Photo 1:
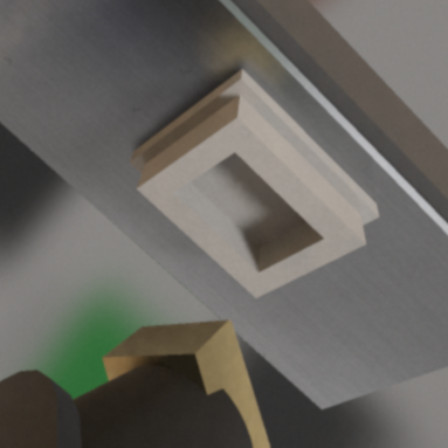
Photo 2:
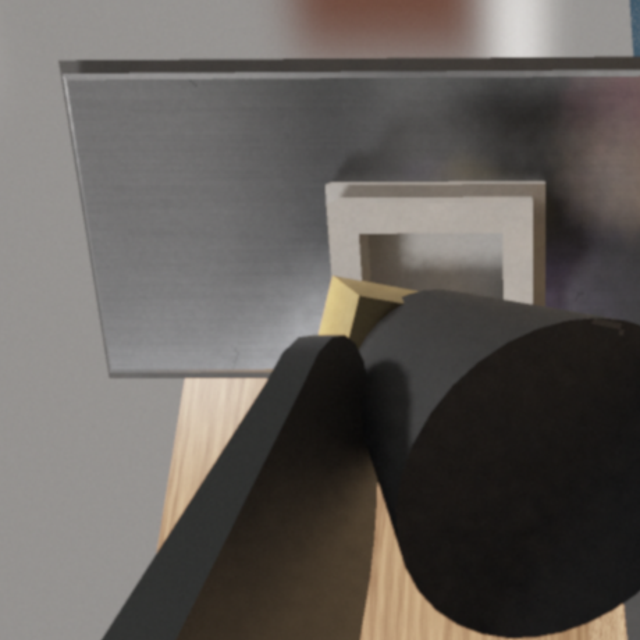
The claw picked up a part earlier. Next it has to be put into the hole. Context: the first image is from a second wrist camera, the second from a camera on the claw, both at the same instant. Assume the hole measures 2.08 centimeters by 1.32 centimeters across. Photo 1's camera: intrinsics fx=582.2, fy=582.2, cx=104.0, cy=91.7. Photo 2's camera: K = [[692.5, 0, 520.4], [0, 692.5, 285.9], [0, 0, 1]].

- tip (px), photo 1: (212, 404)
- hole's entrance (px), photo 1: (247, 215)
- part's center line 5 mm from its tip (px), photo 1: (192, 429)
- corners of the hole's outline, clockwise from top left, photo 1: (173, 193), (234, 152), (324, 238), (258, 272)
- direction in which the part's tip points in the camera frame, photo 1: [0.57, -0.08, 0.82]
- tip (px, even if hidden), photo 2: (411, 347)
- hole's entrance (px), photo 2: (432, 277)
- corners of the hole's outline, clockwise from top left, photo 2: (358, 233), (502, 232), (503, 320), (364, 321)
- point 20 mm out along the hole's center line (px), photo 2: (410, 316)
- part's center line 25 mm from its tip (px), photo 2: (541, 452)
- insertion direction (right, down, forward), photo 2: [0.01, -0.24, 0.97]
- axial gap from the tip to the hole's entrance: 34.0 mm
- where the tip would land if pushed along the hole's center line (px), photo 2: (448, 271)
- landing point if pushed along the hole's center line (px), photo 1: (232, 209)

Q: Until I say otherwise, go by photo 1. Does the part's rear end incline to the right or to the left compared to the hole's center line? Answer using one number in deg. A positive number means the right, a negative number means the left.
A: -20

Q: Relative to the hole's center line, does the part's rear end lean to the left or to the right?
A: left

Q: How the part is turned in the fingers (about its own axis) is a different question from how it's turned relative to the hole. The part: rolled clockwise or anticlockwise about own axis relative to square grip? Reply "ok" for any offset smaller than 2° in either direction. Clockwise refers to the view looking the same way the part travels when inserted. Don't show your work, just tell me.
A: clockwise

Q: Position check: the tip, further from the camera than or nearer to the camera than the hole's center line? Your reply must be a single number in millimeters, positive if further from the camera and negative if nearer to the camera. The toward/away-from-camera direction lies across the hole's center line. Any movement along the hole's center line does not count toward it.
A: -1.0

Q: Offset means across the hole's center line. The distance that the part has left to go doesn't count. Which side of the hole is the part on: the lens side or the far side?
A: the lens side

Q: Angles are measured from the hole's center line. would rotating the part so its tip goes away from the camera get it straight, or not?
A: no

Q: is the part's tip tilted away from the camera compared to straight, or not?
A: yes

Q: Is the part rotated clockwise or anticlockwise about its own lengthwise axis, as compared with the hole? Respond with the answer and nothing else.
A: clockwise

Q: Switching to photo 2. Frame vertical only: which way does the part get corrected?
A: Toward the bottom

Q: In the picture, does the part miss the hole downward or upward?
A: It misses upward in the picture.
